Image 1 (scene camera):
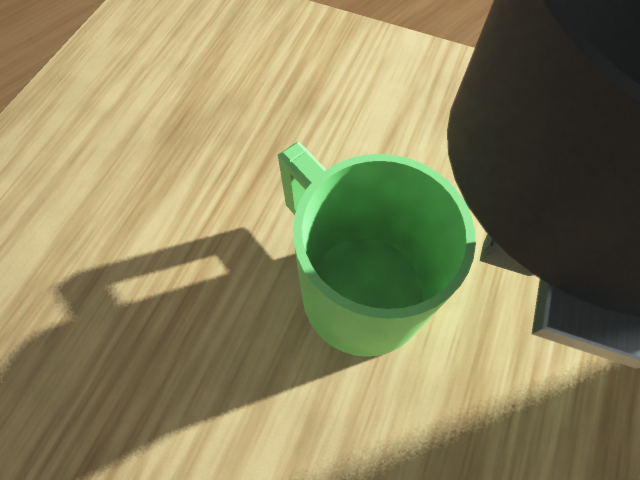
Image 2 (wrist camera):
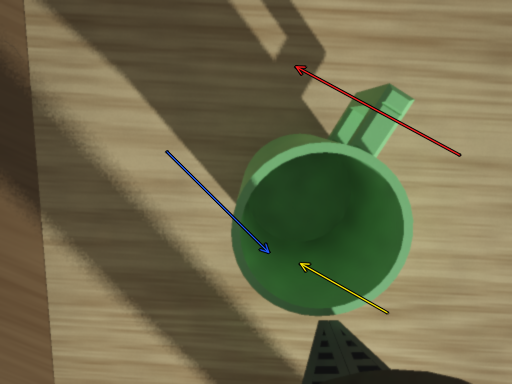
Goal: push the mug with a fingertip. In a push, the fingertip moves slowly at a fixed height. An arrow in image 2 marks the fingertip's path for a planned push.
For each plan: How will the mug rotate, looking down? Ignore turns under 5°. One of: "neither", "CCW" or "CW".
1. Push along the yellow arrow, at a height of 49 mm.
CW
